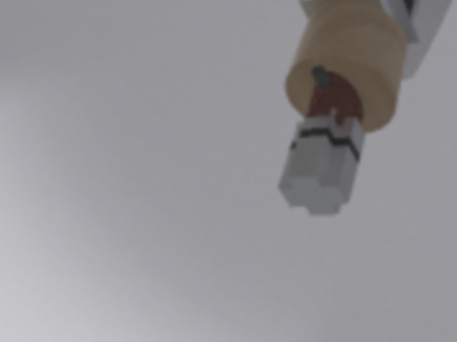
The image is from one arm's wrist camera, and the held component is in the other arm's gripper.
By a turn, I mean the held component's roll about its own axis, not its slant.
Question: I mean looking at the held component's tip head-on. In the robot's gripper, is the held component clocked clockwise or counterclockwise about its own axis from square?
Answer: Clockwise
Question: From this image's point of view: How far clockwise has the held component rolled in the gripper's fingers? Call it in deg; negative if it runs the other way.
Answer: +17.6
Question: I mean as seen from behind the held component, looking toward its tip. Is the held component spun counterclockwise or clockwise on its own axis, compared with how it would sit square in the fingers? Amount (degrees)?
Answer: Counterclockwise, 17.6°
